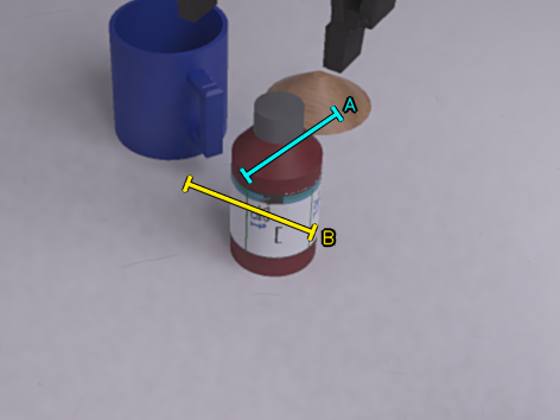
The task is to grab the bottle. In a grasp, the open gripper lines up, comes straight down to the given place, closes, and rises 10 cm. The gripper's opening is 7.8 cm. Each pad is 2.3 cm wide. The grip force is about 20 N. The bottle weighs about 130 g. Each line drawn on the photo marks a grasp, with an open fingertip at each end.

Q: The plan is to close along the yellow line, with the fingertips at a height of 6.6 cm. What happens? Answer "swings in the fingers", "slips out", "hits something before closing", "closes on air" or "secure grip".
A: closes on air
